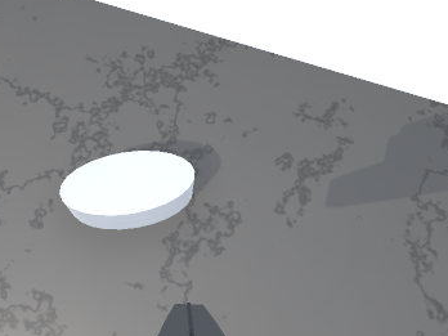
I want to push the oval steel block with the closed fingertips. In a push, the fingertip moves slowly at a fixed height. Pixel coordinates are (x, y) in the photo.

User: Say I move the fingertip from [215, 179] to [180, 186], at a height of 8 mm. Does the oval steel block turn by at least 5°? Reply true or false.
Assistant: false
